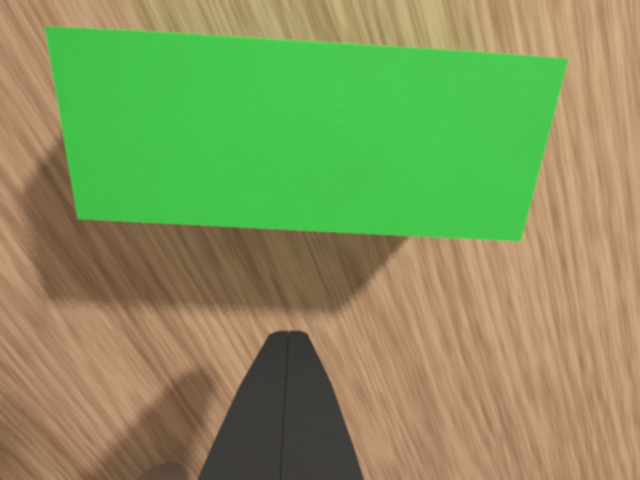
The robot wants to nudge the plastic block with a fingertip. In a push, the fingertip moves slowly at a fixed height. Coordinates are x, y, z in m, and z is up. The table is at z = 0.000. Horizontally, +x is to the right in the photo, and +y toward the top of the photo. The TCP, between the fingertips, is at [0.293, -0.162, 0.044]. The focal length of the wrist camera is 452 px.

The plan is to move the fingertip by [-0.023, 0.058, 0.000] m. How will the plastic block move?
It slides, and turns clockwise by about 25° (seen from above).
